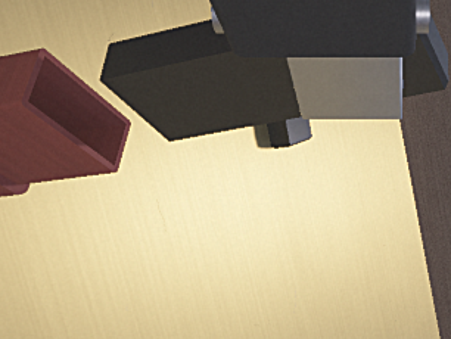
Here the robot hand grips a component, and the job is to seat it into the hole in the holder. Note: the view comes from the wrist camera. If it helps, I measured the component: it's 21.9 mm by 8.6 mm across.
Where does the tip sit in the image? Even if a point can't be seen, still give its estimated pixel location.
[136, 96]
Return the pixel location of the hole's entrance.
[81, 113]
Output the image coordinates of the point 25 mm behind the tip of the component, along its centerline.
[250, 71]
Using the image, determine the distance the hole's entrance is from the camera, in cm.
15.4 cm
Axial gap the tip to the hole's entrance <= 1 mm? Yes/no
no
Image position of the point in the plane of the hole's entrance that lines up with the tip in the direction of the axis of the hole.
[105, 101]
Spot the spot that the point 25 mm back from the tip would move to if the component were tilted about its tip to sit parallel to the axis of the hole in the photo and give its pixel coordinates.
[248, 77]
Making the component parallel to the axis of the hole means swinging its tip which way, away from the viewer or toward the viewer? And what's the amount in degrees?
3° away
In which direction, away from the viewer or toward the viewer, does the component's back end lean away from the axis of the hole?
away
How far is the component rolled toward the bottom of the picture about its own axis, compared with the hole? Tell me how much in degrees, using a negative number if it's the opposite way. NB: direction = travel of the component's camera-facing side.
0
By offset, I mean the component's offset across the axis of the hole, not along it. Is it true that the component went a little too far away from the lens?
Yes
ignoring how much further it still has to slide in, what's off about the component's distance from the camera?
it's too far
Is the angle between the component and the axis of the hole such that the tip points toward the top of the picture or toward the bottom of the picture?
down
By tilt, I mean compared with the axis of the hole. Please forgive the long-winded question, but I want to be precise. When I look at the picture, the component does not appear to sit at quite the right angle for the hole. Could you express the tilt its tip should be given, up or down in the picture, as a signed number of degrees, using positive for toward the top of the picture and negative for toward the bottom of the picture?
+2°
